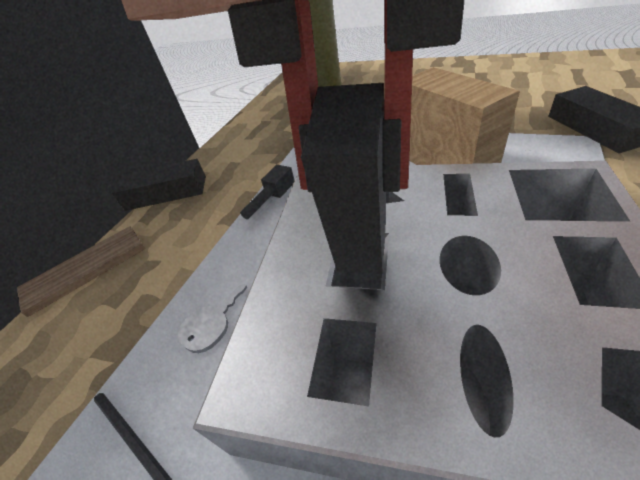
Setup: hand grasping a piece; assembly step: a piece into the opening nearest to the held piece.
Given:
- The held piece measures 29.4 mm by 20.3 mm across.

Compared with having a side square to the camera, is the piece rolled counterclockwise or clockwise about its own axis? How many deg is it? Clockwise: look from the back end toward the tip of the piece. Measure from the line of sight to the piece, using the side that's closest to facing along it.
12° clockwise
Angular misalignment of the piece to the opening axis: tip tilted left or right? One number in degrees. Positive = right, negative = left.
+1
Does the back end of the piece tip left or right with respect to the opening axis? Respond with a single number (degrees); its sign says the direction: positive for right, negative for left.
-1
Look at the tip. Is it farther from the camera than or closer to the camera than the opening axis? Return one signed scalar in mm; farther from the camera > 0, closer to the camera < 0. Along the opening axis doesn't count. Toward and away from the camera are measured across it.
-0.8
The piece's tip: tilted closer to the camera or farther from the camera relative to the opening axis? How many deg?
14° farther
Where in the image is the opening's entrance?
(359, 258)
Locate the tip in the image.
(362, 244)
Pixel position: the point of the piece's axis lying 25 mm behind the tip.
(358, 214)
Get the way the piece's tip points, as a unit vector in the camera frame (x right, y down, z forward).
[0.18, 0.50, 0.85]
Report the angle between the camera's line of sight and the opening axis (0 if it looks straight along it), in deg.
42
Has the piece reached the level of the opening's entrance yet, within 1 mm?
no
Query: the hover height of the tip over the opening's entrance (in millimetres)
10.4
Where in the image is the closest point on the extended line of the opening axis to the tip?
(357, 243)
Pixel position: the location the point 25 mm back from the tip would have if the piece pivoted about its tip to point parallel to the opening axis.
(358, 202)
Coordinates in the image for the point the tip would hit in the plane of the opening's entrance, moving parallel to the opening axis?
(363, 259)
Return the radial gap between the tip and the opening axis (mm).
2.4
